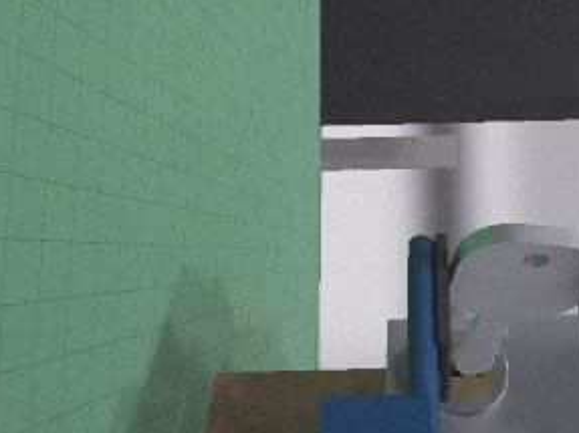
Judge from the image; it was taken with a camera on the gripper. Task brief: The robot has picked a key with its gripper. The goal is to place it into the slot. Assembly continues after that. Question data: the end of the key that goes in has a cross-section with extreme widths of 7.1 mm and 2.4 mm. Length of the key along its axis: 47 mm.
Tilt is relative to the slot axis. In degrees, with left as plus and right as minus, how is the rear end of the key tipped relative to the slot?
-11.1°
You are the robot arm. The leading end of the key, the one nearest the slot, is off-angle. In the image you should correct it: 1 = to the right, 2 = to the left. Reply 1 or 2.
1
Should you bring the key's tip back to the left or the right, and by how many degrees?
The right, 11.1°
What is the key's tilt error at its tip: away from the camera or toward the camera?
The tip is off by 2.2° toward the camera.
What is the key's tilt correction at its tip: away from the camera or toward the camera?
The tip needs 2.2° away from the camera.
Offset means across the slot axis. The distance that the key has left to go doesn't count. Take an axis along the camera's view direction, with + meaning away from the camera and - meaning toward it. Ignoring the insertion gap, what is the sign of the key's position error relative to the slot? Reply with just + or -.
-
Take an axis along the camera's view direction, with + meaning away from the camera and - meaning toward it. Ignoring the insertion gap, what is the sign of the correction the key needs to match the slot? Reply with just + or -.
+
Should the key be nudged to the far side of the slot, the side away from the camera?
Yes
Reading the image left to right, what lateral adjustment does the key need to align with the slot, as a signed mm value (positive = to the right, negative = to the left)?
-1.0 mm
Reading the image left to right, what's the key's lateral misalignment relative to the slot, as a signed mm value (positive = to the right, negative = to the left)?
+1.0 mm
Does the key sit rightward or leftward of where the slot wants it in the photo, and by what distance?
Rightward, 1.0 mm
